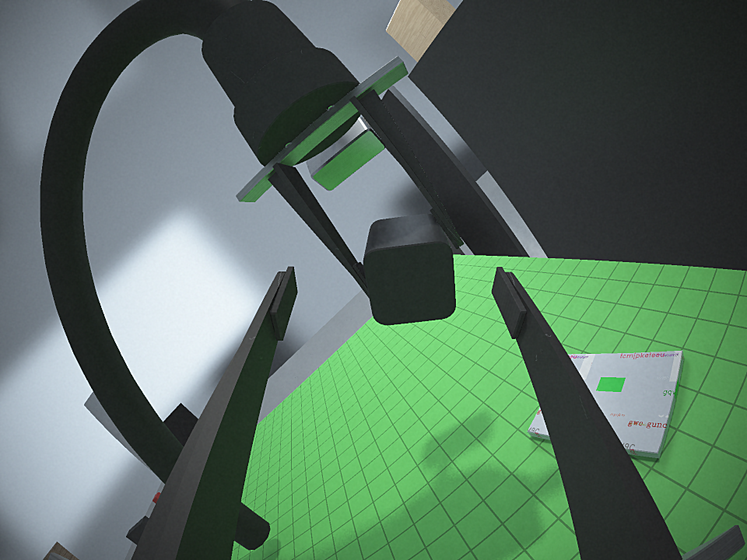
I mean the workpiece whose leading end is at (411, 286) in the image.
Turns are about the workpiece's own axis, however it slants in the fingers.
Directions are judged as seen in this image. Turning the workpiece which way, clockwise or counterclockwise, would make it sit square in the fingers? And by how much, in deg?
Counterclockwise, 30 degrees
